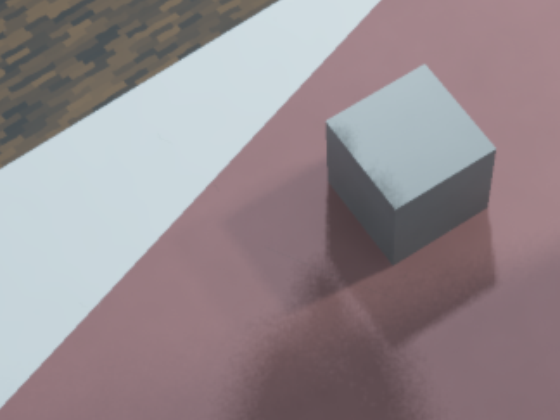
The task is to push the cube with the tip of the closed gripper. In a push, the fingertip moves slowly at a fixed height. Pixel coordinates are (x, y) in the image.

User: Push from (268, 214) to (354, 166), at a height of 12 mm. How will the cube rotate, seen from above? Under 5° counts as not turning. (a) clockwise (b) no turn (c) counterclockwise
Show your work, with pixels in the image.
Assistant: In the image, it goes mostly right.
The center of mass is at (408, 165). Projected to the push's height, it's at (407, 183).
The push's line passes above the center of mass.
Pushing right, above the center of mass, turns it clockwise.
Answer: a
